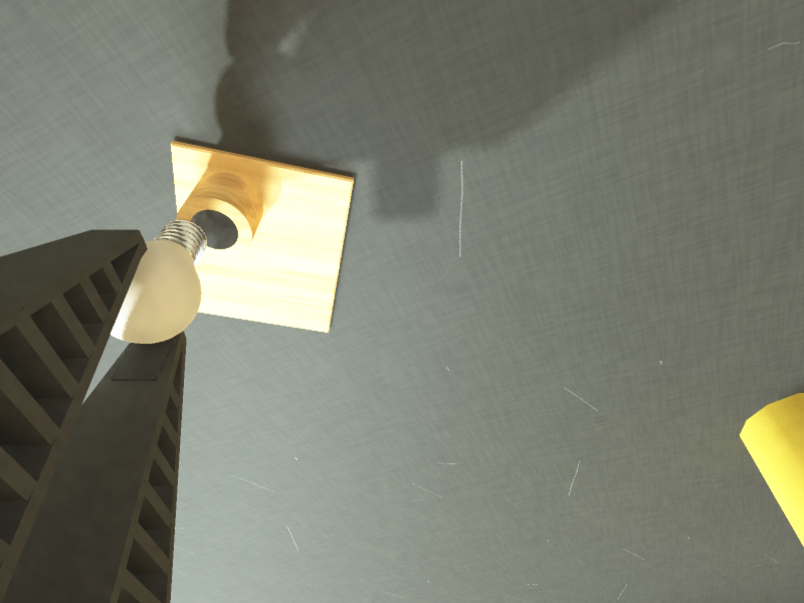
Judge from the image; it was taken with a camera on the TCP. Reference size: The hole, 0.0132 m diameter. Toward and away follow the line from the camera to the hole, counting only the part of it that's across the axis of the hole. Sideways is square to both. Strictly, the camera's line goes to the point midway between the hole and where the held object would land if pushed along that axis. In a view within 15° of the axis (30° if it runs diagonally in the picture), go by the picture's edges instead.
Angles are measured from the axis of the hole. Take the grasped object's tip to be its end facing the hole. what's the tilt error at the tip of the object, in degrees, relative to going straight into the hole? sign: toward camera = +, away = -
-3°
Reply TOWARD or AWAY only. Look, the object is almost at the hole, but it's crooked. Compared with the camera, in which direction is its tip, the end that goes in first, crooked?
AWAY
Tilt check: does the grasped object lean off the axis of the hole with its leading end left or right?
right
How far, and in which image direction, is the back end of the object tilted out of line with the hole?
2° to the left
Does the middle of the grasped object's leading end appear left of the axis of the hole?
yes
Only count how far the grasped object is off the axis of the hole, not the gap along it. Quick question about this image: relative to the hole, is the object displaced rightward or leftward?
It's displaced leftward.
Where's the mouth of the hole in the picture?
(214, 230)
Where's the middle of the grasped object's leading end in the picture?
(186, 237)
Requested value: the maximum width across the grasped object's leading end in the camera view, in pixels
46
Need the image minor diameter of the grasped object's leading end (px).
33
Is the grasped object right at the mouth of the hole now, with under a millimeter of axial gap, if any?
no
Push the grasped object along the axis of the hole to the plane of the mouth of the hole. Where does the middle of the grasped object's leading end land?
(191, 230)
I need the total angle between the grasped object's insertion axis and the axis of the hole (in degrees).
4
